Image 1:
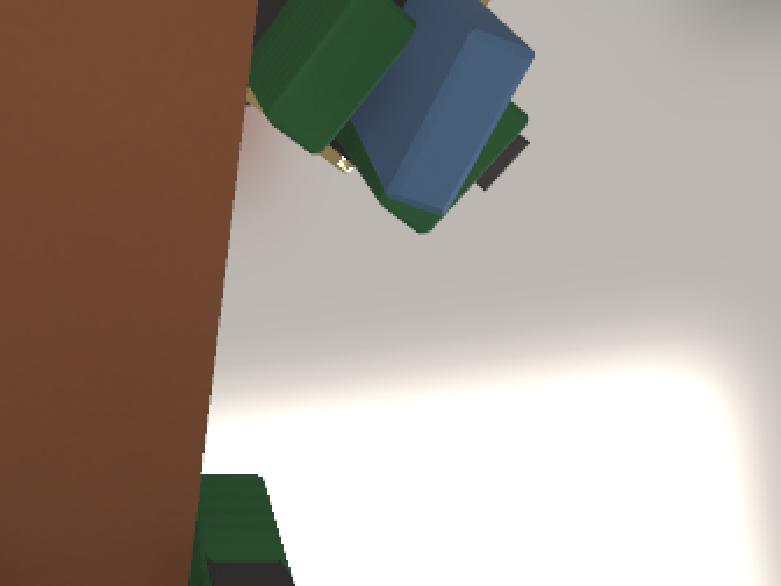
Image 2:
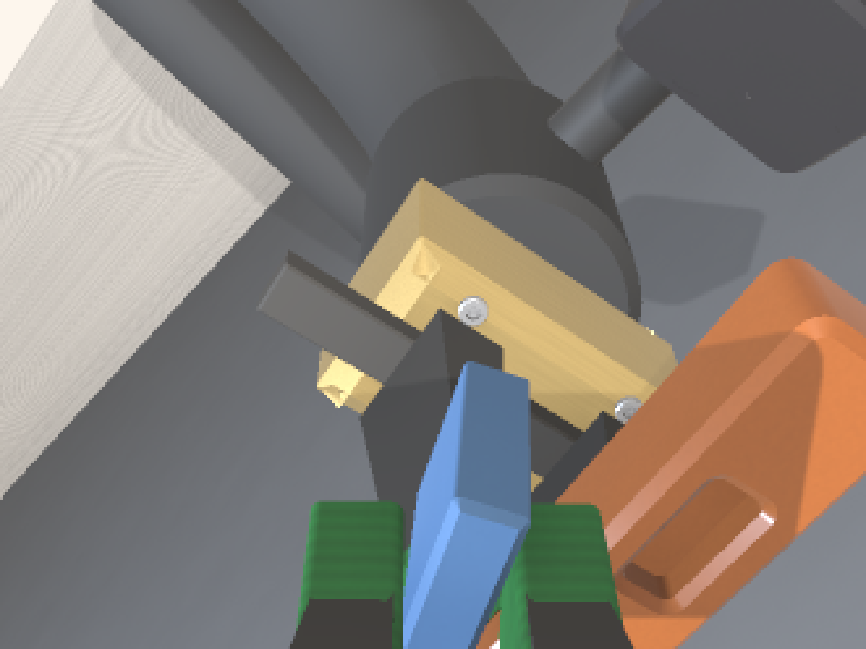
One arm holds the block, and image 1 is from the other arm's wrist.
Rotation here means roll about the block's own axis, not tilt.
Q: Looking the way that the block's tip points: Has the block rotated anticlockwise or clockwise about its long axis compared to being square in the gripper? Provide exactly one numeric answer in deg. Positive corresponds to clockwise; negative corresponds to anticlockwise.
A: 16.4
